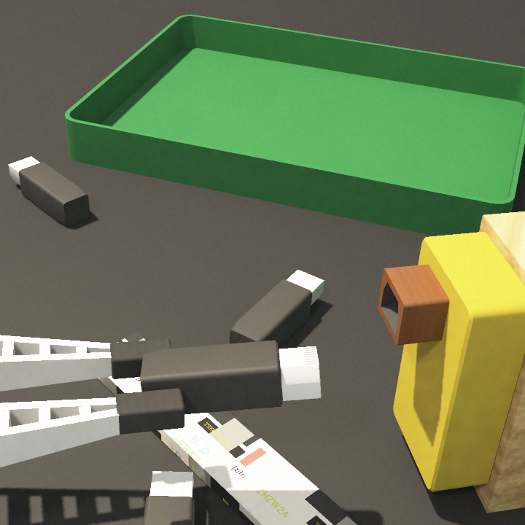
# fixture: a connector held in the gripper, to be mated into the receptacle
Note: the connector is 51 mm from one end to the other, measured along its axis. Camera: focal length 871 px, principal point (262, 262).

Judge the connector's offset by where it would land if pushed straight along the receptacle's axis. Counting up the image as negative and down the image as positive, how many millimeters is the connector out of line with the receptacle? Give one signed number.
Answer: +16.3 mm

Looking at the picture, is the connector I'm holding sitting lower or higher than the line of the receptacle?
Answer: lower

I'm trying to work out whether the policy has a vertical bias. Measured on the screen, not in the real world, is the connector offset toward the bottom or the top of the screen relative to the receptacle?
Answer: Bottom

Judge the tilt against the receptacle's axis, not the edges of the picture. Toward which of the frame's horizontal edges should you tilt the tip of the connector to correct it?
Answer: Toward the top edge

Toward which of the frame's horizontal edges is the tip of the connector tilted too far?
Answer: Toward the bottom edge

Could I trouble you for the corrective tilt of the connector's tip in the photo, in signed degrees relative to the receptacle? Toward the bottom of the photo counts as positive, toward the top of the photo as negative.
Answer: -2°

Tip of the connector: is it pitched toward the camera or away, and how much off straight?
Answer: Toward, 11°

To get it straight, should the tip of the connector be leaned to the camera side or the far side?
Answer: Lean it 11° to the far side.

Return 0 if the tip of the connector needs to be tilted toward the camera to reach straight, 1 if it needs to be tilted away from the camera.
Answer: 1
